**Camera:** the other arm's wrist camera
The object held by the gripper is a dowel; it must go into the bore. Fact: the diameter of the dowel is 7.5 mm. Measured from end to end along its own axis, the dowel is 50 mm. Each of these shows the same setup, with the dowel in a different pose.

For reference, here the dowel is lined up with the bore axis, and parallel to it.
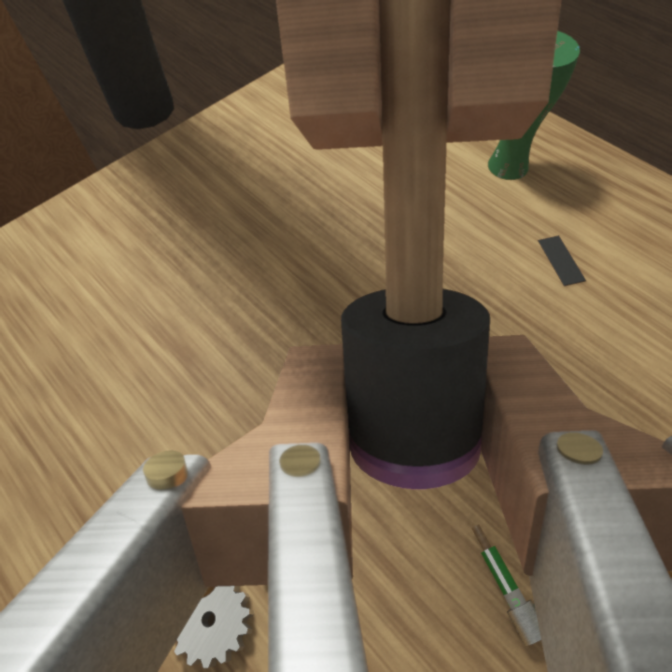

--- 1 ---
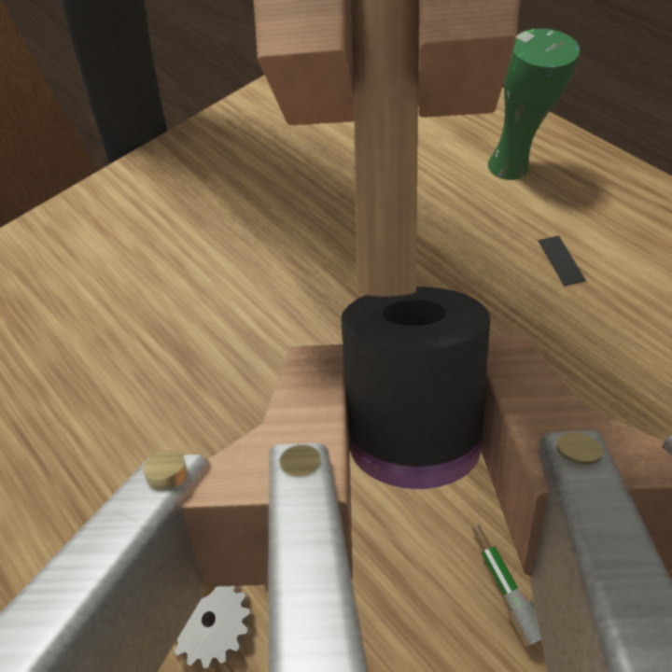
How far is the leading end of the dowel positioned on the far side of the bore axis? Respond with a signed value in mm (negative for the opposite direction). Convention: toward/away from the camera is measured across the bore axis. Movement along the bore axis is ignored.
-3.5
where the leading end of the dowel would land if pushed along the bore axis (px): x=387, y=323
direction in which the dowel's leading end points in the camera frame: [0.03, 0.96, 0.26]

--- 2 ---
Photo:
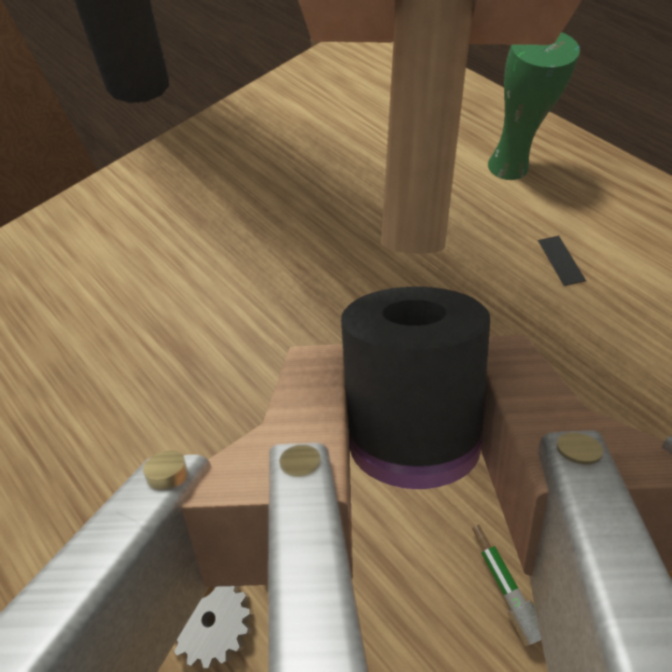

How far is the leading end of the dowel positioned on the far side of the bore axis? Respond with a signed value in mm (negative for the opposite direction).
-5.3
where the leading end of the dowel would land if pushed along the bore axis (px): x=412, y=329
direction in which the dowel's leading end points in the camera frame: [-0.02, 0.90, 0.44]

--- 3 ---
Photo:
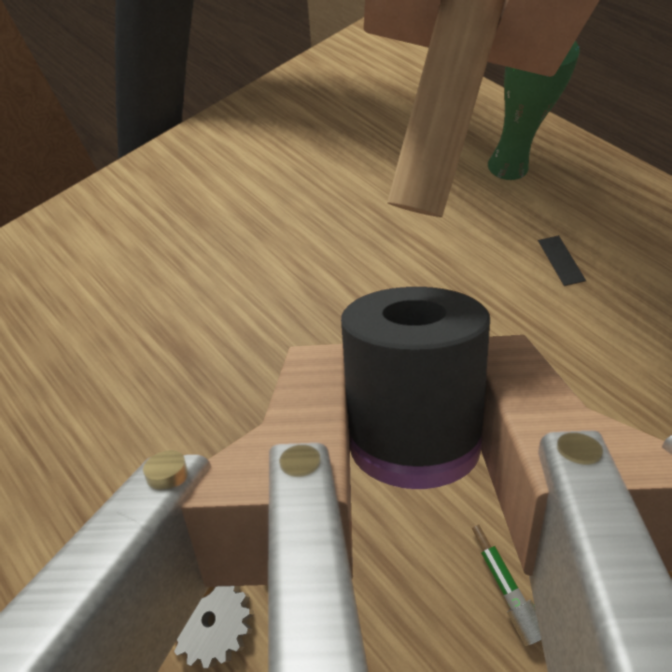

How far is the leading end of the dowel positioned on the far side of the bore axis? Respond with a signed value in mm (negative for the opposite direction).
3.7
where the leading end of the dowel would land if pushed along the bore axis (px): x=414, y=301
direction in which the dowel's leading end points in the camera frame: [-0.25, 0.95, 0.19]

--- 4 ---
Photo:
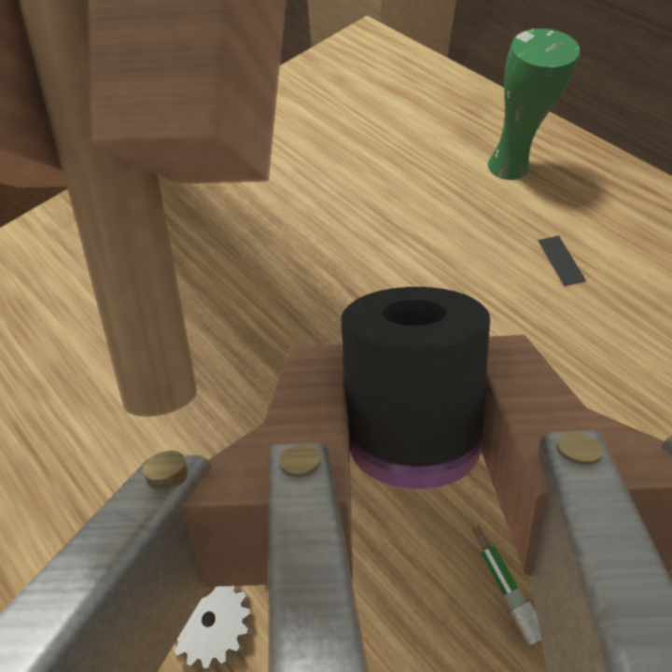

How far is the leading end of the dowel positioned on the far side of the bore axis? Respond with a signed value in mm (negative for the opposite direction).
-15.7
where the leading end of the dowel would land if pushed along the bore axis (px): x=161, y=400
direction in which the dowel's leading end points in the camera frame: [0.04, 0.91, 0.42]

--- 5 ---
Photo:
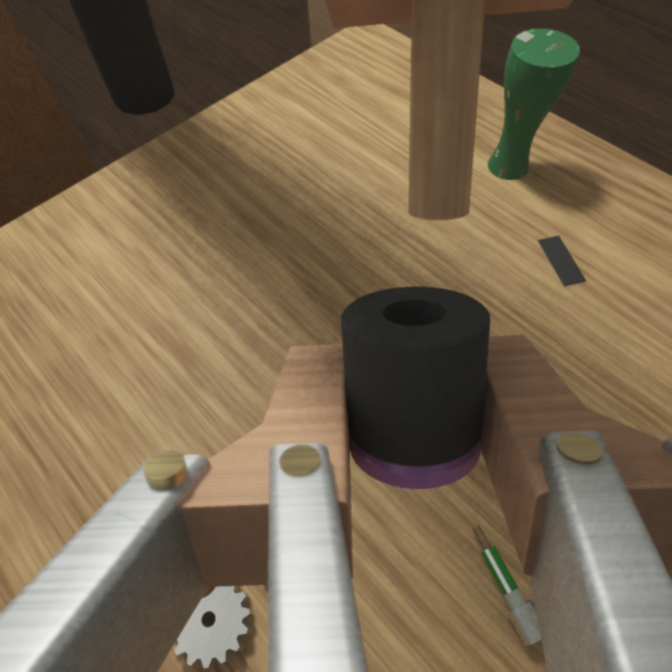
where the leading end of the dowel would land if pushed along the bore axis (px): x=436, y=310
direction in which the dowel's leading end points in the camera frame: [0.05, 0.87, 0.48]
